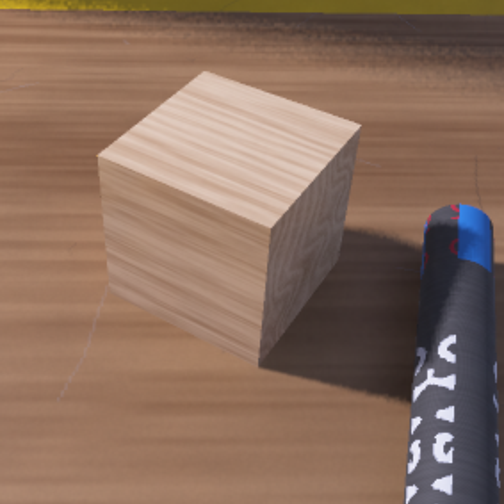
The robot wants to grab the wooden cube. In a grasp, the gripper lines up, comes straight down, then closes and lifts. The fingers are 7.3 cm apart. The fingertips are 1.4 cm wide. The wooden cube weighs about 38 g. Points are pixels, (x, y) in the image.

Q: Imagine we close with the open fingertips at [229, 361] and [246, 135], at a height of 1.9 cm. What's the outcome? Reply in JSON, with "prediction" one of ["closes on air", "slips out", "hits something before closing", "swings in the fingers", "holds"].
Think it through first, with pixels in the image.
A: Way in: clear.
The fingers overlap it by 2.1 cm from their tips.
Width at the pads: 4.6 cm
Once gripped, the pads press on it about 5° from head-on.
Weight: about 38 g
Center of mass: [230, 212], 0.3 cm horizontally from the middle of where it's gripped
The pads can hold that.
Answer: {"prediction": "holds"}
